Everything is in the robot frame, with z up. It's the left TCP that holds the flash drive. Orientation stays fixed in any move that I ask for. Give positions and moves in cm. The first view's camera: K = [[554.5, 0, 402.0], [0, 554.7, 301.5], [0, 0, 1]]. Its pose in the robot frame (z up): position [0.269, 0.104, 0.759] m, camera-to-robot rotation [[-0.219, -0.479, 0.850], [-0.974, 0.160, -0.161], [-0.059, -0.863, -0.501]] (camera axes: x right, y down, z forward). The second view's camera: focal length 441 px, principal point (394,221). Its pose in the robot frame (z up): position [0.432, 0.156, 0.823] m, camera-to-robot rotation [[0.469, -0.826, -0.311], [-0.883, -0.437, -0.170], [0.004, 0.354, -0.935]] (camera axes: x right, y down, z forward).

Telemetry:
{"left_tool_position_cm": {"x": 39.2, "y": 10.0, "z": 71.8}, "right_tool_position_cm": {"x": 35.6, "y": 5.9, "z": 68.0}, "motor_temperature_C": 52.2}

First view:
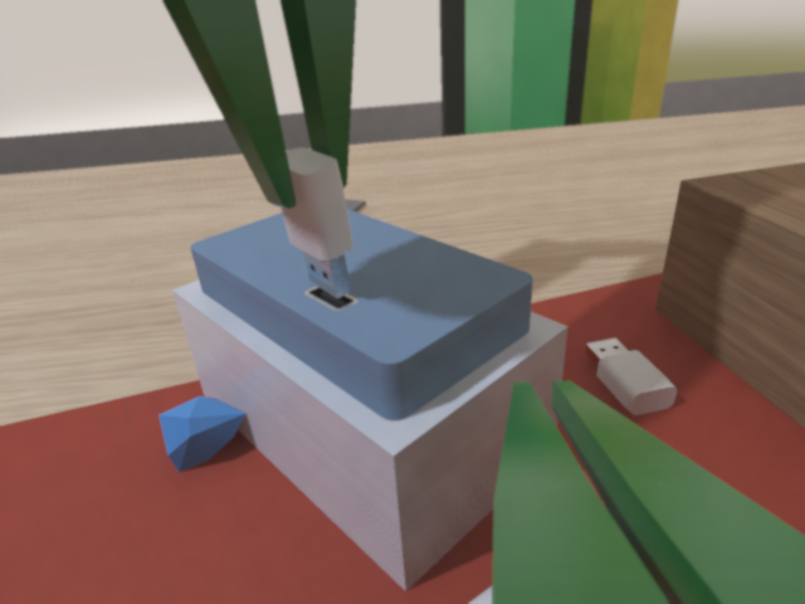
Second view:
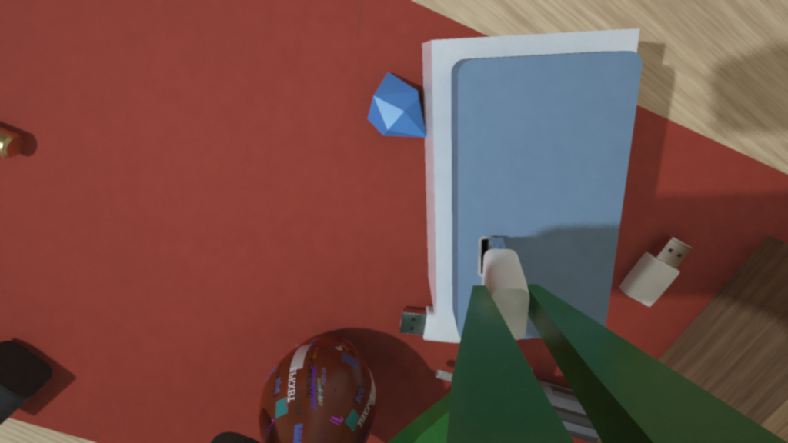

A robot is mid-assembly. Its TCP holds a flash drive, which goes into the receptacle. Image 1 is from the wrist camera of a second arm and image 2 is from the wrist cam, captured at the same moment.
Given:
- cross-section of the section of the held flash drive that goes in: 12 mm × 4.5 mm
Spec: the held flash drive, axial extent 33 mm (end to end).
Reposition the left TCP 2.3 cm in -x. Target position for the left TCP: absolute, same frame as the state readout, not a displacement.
{"x": 36.9, "y": 10.0, "z": 71.8}

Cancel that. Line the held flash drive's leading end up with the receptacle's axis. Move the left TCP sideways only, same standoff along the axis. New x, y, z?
{"x": 39.0, "y": 10.0, "z": 71.8}
